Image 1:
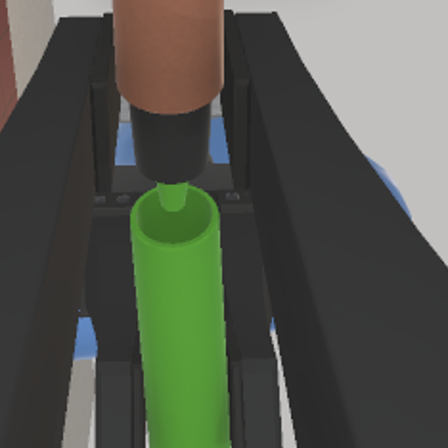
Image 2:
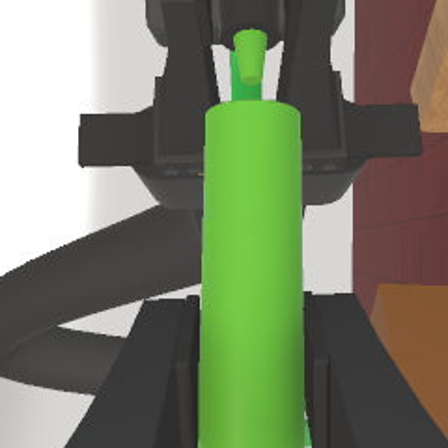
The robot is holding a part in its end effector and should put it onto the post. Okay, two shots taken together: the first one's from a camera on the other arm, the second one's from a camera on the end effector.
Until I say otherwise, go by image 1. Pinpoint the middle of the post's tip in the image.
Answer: (172, 202)
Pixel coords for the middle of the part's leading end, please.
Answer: (174, 213)
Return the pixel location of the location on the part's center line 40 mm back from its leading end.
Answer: (187, 403)
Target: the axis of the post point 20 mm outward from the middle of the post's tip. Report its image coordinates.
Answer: (175, 301)
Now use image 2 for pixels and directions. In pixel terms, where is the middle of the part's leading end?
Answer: (253, 114)
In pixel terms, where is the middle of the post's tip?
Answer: (251, 80)
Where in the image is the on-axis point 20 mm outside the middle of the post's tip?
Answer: (256, 188)
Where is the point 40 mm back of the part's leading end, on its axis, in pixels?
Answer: (251, 378)
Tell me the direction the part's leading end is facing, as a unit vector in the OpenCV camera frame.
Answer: [0.01, -0.97, 0.24]
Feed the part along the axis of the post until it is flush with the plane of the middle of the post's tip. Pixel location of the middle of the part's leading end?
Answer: (251, 59)
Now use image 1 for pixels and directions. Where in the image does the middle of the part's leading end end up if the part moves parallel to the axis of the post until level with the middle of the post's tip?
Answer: (173, 165)
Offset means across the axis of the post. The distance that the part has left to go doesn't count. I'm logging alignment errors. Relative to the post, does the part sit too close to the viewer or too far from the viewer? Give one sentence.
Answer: It sits too far from the viewer.
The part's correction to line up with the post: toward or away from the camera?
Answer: Toward
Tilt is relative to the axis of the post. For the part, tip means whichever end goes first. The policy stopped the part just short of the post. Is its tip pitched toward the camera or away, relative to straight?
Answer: Its tip is pitched away from the camera.
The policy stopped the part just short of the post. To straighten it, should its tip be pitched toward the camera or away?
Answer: Its tip should be pitched toward the camera.
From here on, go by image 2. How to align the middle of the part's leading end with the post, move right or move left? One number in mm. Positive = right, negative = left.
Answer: 0.0
